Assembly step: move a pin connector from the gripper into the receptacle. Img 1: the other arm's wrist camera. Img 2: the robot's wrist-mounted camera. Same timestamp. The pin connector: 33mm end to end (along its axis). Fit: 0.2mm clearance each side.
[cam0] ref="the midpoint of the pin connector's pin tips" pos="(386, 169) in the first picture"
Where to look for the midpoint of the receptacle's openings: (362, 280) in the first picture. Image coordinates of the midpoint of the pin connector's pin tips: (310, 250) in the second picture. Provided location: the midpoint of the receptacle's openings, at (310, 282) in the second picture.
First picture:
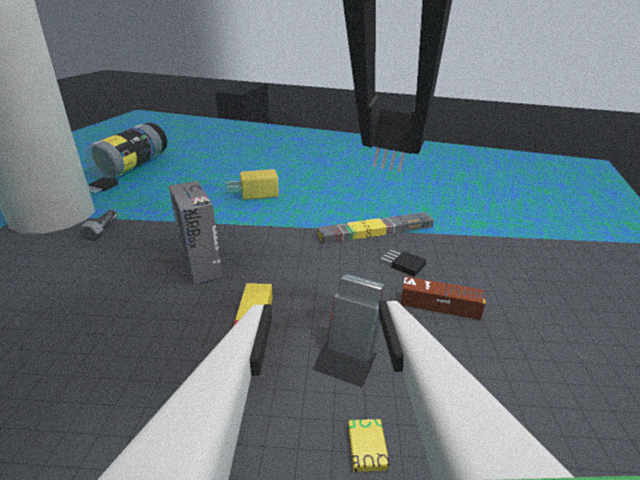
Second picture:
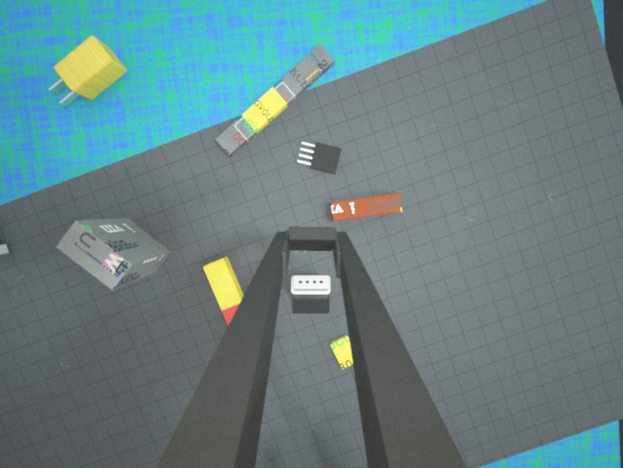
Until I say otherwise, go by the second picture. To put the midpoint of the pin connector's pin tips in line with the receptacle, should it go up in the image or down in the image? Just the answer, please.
down
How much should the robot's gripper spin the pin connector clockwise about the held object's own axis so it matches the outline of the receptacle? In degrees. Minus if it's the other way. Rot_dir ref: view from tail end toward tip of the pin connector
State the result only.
0
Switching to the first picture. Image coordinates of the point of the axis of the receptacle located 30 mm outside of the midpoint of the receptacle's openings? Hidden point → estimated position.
(372, 233)
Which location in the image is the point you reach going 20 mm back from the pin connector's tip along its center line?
(394, 134)
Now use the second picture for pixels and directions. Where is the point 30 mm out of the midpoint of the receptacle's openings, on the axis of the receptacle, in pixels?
(310, 275)
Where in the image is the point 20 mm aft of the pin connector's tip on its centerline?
(311, 240)
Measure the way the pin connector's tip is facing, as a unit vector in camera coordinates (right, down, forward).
[-0.04, 0.28, 0.96]
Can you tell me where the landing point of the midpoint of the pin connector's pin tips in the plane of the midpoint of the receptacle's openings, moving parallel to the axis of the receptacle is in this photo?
(310, 272)
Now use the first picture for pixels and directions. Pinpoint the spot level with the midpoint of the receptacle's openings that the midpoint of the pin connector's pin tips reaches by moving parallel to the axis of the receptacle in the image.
(365, 278)
